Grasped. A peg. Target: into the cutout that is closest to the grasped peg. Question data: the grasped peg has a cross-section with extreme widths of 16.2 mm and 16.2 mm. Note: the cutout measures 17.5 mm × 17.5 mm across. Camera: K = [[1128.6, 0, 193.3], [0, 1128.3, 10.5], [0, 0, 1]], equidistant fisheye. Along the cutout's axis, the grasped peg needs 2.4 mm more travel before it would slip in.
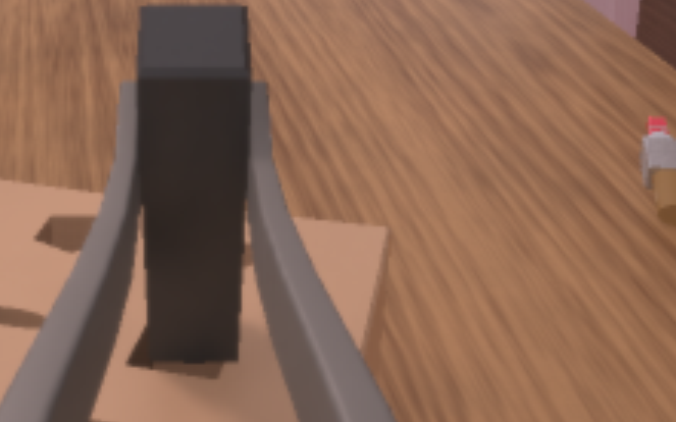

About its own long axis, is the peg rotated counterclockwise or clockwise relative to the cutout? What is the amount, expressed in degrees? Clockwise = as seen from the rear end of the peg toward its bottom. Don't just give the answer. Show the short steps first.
Across its bottom, its midline runs from (156, 330) to (231, 330)
Matched to the cutout, that would run from (157, 323) to (230, 338)
So it's rolled about 15° counterclockwise
Answer: Counterclockwise, 15°

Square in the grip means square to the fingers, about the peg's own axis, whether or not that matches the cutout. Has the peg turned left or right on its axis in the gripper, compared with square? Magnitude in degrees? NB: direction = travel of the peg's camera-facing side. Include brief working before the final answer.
Across its bottom, its midline runs from (156, 330) to (231, 330)
Square in the fingers, that would run from (156, 330) to (231, 330)
So it's rolled about 0°
Answer: 0°

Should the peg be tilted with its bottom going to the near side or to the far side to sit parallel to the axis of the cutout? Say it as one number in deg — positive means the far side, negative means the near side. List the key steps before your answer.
If it were straight, the peg would be seen about 55° from end-on
It's seen about 36° from end-on
Its rear end leans 55 - 36 = 19° to the near side, so its bottom points to the far side
Answer: -19

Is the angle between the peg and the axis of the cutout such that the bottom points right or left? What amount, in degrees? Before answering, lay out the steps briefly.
Bottom at (193, 331)
50 mm back along its center line: (193, 141)
If it were straight, that would be at (192, 86)
The difference has a component of 0.6 px right
At about 6.19 px/mm, that's 0.6 / 6.19 = 0.1 mm
Its rear end leans asin(0.1 / 50) = 0° that way
Answer: 0°

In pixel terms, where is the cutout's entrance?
(183, 345)

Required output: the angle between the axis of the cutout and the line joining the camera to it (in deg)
54°

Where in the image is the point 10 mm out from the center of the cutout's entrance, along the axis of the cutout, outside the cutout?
(182, 301)

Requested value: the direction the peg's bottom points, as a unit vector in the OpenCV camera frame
[0.00, 0.79, 0.61]

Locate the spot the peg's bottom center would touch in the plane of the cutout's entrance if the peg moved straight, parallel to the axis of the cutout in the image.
(193, 341)
